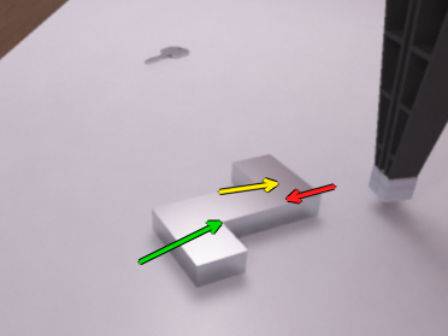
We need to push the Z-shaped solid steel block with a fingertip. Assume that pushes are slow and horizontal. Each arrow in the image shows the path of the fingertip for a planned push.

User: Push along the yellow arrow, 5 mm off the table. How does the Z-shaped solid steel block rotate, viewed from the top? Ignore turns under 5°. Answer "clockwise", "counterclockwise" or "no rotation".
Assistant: clockwise
